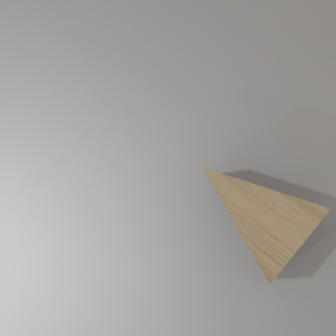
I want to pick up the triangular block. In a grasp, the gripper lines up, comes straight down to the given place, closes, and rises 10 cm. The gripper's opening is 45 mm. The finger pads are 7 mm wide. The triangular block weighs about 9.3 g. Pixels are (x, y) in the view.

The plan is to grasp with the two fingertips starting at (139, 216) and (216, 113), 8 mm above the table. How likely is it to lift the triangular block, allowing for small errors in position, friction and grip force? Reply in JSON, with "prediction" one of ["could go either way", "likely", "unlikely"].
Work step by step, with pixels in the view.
Way in: clear.
Between the pads: nothing. They close 6 mm to the side of it.
Answer: {"prediction": "unlikely"}
